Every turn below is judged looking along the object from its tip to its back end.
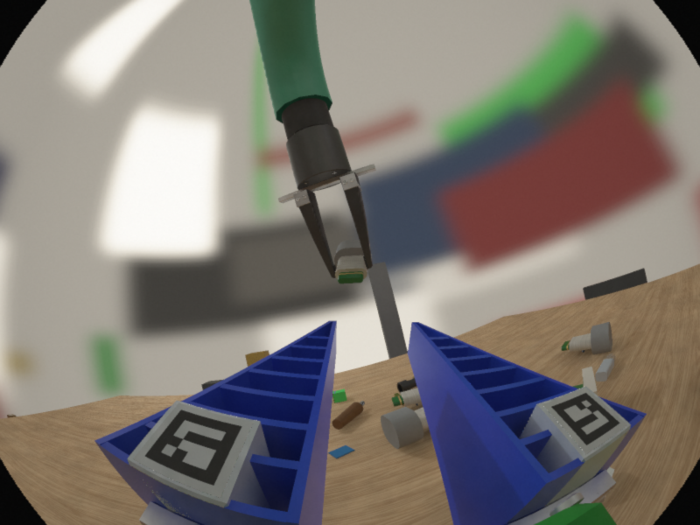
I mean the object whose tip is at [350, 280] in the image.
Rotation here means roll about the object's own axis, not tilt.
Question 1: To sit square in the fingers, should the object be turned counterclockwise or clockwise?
Counterclockwise
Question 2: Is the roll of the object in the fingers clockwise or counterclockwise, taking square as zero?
Clockwise
